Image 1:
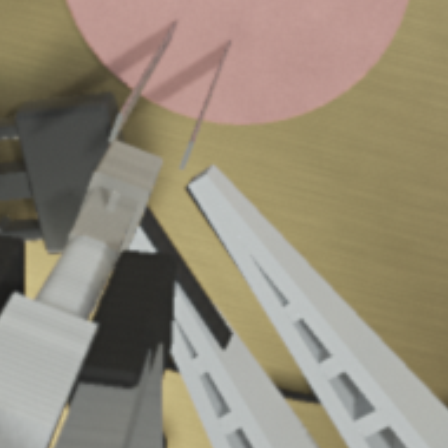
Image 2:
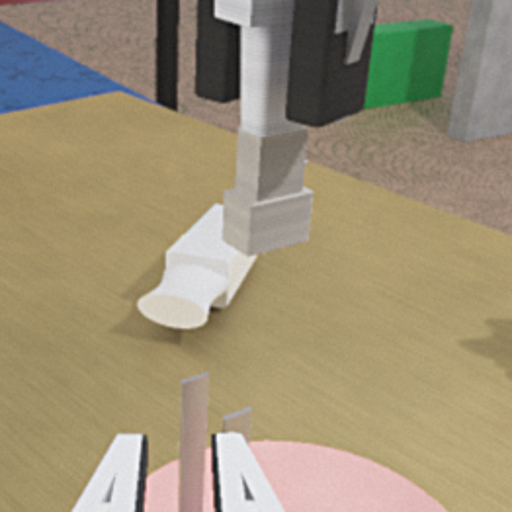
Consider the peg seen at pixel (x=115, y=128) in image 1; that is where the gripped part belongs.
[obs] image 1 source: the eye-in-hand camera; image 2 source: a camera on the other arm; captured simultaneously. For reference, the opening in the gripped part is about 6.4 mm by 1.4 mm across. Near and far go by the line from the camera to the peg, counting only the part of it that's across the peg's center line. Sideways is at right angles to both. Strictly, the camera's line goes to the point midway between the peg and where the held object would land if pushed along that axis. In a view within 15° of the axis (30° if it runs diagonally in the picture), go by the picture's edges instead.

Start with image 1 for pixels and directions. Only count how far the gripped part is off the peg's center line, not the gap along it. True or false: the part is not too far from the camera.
True

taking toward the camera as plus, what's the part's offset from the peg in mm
+9 mm

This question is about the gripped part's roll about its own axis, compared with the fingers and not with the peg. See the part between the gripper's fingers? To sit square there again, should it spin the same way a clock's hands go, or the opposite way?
It should spin the opposite way to a clock's hands, by 17°.

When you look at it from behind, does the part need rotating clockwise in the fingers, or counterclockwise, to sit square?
counterclockwise
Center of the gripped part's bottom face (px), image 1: (124, 186)
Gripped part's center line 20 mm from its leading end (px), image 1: (77, 281)
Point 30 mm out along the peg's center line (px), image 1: (55, 232)
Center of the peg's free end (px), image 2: (194, 377)
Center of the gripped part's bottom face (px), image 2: (265, 241)
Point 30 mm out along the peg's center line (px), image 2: (200, 220)
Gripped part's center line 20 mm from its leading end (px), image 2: (274, 117)
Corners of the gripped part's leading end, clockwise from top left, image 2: (220, 241), (281, 225), (309, 241), (247, 258)
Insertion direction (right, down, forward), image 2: [-0.03, 0.83, 0.55]
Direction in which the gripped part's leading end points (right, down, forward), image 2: [-0.02, 0.83, 0.55]
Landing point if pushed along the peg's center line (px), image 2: (254, 381)
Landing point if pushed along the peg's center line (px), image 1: (166, 100)
